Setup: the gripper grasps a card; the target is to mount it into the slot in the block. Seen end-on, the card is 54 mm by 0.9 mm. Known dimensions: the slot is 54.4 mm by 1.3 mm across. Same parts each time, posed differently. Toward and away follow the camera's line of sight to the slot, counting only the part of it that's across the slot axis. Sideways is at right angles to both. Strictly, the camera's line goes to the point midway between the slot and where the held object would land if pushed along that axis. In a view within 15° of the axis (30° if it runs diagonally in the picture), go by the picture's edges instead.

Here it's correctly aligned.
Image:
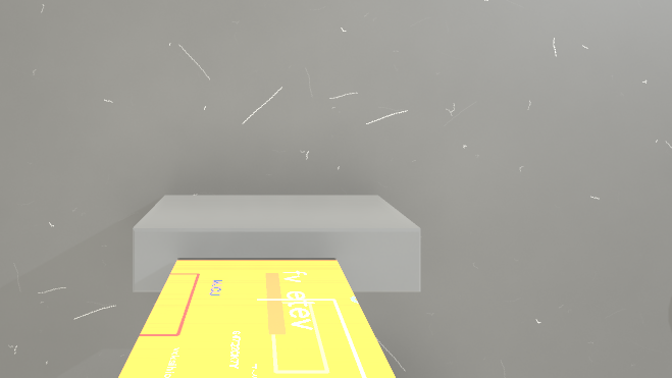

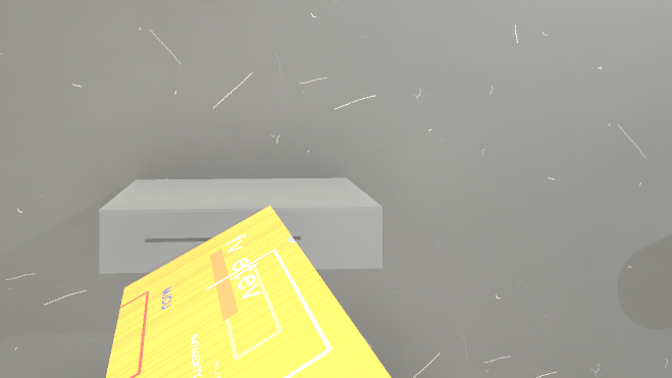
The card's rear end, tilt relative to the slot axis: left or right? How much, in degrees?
Right, 11°
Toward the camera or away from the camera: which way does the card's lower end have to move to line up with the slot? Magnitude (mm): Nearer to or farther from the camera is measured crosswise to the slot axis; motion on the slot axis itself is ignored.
Toward, 1.8 mm
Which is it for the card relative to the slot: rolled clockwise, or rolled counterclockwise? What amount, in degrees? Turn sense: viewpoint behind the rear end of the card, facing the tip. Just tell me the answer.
Counterclockwise, 27°
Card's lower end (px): (200, 246)
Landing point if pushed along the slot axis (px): (201, 241)
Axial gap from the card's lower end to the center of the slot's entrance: 4.6 mm

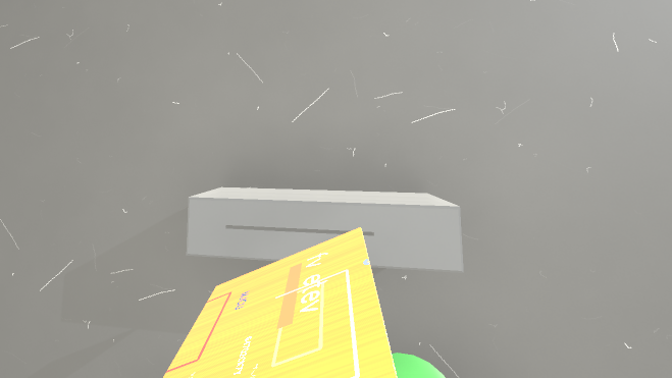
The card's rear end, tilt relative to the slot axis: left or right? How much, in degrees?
0°
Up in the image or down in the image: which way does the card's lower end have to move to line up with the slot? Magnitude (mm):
Up, 7.1 mm
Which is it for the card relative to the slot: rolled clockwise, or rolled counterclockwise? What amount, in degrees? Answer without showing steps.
Counterclockwise, 25°
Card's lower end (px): (286, 258)
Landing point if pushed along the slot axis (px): (290, 250)
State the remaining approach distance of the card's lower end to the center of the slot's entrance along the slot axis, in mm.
Can't tell exactly from nearly end-on: about 0 to 17 mm. A side view would settle it.

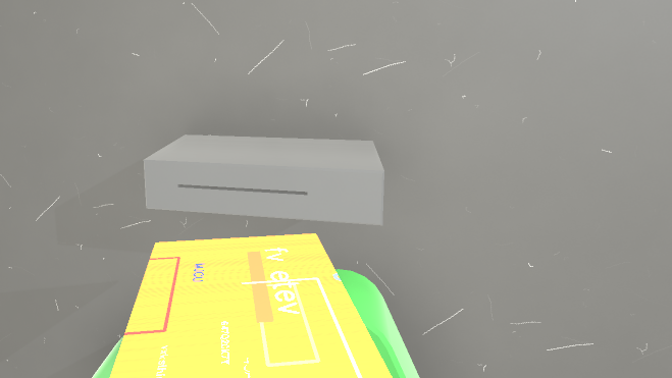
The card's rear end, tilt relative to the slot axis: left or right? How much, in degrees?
Right, 14°
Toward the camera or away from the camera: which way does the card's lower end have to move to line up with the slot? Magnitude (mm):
Toward, 2.5 mm
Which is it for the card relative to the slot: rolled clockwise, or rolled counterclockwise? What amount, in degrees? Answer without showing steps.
0°
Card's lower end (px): (237, 238)
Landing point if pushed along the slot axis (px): (254, 204)
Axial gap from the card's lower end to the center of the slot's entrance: 29.1 mm

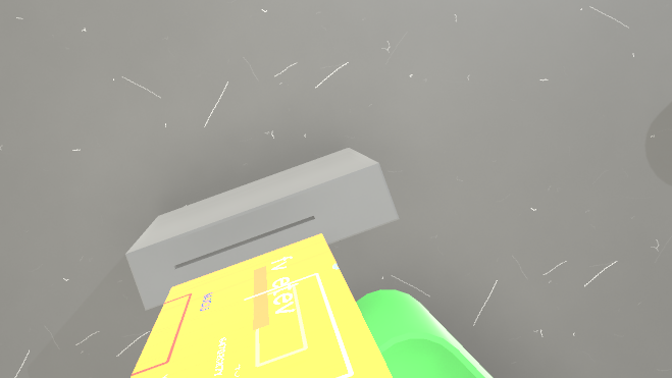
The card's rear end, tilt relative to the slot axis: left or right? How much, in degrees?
0°
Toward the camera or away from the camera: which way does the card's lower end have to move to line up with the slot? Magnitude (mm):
Toward, 2.5 mm
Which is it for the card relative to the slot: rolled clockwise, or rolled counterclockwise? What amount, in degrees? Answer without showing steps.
0°
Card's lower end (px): (247, 261)
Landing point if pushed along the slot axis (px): (247, 249)
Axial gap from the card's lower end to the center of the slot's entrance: 10.4 mm

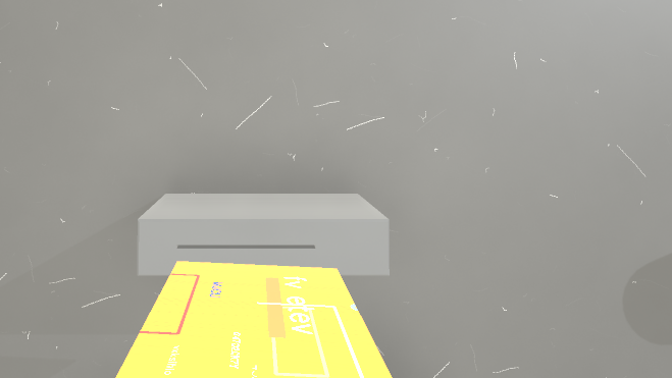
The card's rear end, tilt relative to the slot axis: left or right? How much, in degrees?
0°
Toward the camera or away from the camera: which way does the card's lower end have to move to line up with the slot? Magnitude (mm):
Away, 1.0 mm
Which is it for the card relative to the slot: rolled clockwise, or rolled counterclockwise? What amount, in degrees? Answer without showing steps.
Clockwise, 3°
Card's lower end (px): (257, 265)
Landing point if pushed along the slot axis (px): (257, 244)
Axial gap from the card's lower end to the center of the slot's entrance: 20.8 mm

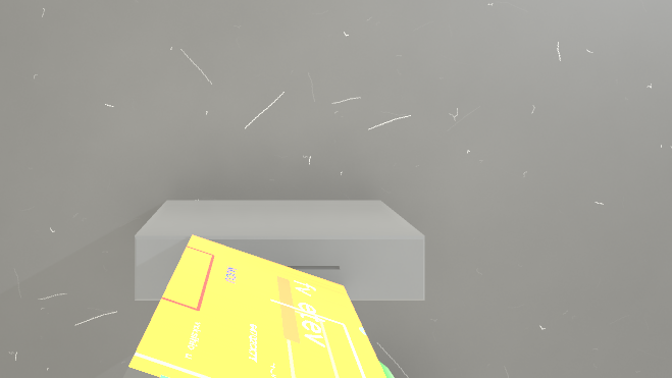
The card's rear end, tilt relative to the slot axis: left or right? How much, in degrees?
0°
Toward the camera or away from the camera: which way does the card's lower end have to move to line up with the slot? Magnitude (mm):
Away, 2.1 mm
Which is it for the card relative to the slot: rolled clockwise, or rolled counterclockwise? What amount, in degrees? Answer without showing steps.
Clockwise, 19°
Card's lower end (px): (267, 261)
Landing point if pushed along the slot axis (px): (267, 261)
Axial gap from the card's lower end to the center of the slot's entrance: 0.2 mm

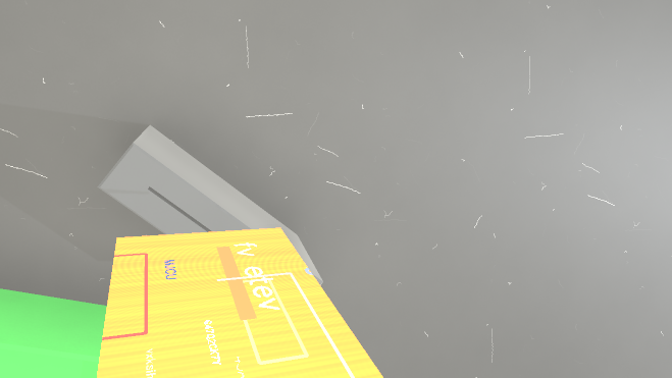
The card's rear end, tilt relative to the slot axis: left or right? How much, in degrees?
Right, 8°
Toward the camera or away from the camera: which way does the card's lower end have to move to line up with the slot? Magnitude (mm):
Away, 9.2 mm
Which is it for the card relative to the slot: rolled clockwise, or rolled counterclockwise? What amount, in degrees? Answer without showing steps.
Counterclockwise, 35°
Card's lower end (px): (203, 233)
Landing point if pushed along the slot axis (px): (203, 204)
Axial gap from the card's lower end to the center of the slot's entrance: 27.6 mm
